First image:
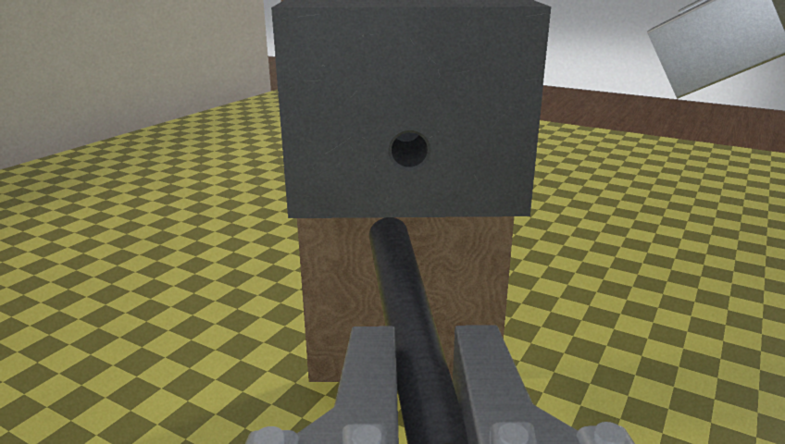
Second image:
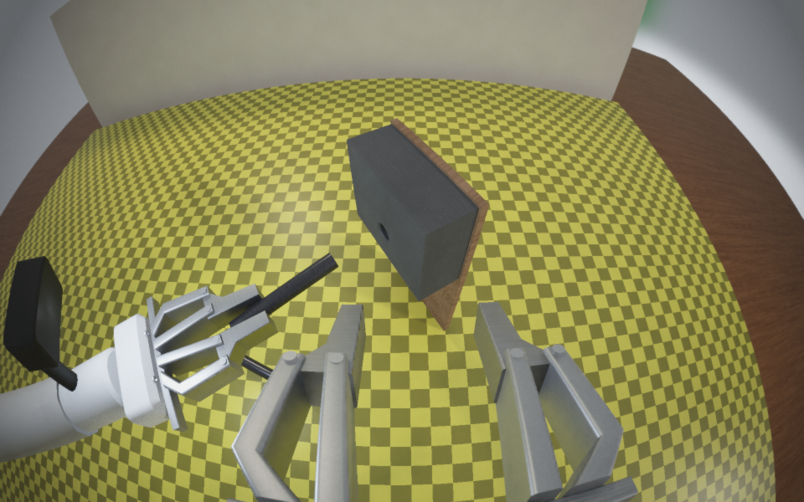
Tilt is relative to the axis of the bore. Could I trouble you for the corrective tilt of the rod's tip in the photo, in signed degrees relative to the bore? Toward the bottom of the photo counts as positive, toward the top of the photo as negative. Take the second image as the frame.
+8°
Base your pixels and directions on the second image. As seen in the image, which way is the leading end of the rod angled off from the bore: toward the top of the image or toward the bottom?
top
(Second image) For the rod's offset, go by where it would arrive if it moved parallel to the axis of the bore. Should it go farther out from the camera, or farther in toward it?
Farther in toward the camera, 16.0 mm.
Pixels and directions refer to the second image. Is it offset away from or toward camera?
Away
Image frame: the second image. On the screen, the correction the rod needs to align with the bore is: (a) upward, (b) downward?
(a) upward
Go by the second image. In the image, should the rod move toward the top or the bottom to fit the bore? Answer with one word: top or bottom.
top
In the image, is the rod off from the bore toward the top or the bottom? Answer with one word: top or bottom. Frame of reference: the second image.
bottom
